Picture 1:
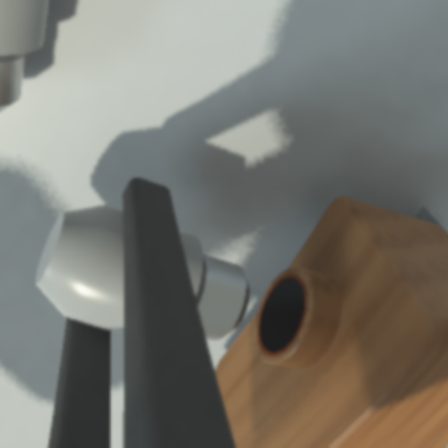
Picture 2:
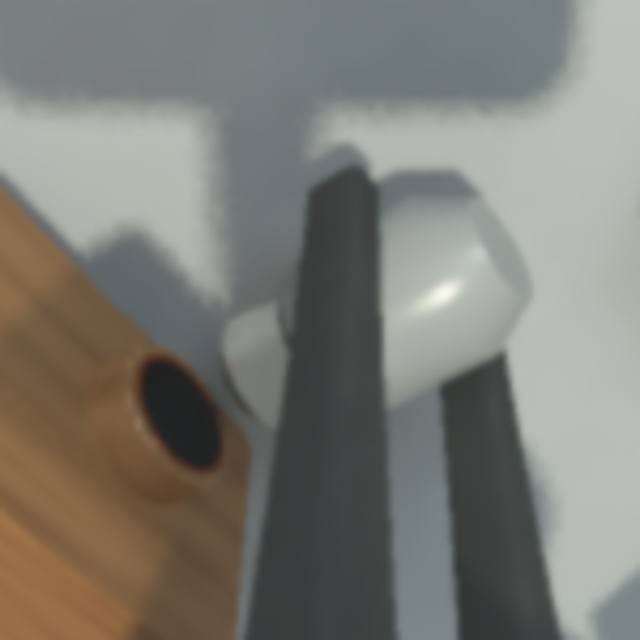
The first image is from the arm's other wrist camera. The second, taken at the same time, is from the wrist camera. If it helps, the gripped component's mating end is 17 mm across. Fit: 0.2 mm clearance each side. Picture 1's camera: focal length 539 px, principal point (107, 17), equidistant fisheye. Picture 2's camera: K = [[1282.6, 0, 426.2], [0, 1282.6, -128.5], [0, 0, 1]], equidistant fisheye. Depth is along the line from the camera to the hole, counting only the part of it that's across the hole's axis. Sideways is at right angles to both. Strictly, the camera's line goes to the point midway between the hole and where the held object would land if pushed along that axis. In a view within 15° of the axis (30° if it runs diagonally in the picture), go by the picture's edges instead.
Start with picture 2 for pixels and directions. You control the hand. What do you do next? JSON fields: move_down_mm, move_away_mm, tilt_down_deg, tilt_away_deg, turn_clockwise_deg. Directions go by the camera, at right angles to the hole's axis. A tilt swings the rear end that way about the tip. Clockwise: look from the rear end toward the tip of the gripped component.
{"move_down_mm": -0.1, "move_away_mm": 0.1, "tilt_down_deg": 0, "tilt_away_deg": 0, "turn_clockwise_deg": 0}
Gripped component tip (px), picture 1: (234, 304)
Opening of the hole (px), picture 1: (281, 314)
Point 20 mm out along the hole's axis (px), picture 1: (200, 295)
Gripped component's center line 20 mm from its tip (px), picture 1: (147, 280)
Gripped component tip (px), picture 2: (247, 381)
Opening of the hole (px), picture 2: (181, 414)
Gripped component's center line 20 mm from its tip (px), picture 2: (368, 320)
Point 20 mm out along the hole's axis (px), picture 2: (295, 357)
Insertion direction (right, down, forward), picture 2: [-0.83, 0.54, 0.16]
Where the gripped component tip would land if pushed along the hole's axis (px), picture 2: (181, 415)
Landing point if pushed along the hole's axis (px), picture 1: (281, 315)
